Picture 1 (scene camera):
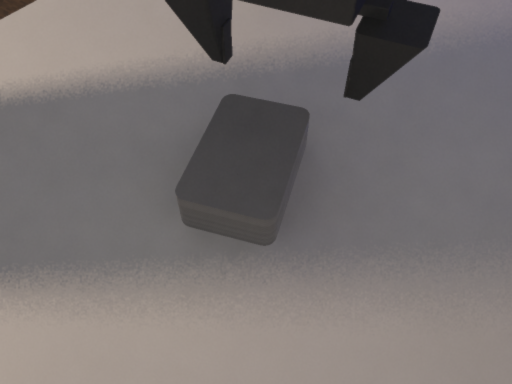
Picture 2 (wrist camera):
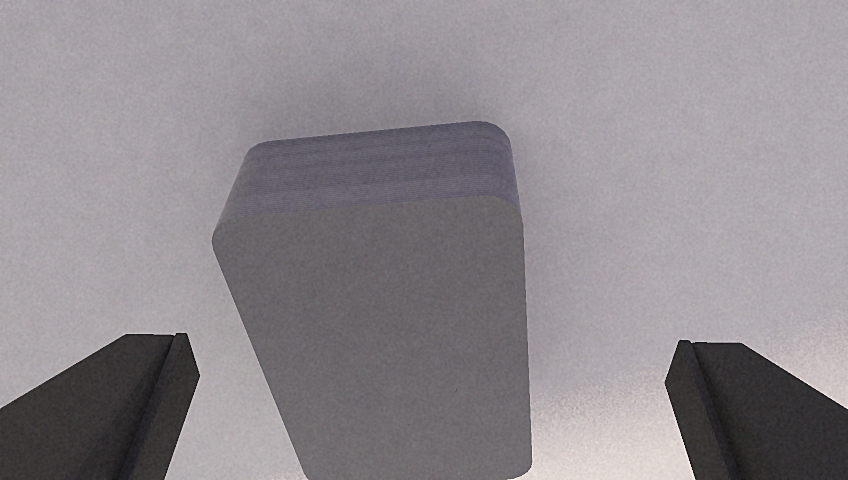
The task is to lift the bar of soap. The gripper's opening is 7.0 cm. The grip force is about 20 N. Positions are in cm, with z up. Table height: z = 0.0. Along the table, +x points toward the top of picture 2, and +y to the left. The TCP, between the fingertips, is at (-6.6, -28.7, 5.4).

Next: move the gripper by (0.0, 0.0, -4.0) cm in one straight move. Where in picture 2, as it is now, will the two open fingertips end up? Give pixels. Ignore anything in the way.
(251, 197) and (616, 201)

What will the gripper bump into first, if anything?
The bar of soap

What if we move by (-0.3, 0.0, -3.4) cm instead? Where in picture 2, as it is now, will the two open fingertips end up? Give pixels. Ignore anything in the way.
(247, 230) and (620, 234)

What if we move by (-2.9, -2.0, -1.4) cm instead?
(354, 401) and (724, 407)
